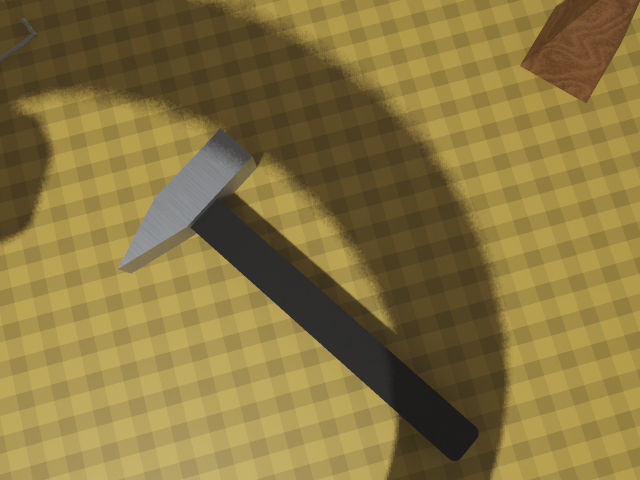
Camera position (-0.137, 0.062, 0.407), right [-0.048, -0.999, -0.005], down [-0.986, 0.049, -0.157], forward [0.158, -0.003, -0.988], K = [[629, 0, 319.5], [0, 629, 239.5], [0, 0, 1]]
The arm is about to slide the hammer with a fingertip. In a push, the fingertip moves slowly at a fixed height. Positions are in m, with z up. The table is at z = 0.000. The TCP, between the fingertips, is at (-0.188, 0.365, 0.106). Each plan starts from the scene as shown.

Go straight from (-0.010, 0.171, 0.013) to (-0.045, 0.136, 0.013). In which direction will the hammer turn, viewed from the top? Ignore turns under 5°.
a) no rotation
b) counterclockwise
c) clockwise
a

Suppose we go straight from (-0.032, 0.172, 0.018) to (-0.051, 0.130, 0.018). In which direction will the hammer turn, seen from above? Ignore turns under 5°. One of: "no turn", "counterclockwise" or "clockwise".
no turn

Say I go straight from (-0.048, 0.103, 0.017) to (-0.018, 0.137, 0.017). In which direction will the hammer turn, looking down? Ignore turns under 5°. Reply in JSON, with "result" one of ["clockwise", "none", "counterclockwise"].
{"result": "counterclockwise"}

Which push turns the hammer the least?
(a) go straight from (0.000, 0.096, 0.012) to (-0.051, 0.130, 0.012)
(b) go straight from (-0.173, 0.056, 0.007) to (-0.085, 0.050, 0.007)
(a)

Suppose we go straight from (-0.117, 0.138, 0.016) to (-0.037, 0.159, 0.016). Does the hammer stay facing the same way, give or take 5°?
No.

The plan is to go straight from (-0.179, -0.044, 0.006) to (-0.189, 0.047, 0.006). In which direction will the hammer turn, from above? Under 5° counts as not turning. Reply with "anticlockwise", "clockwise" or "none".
clockwise

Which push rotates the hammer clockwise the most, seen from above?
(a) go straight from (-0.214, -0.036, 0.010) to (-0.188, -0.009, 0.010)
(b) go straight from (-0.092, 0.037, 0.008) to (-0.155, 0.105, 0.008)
(b)
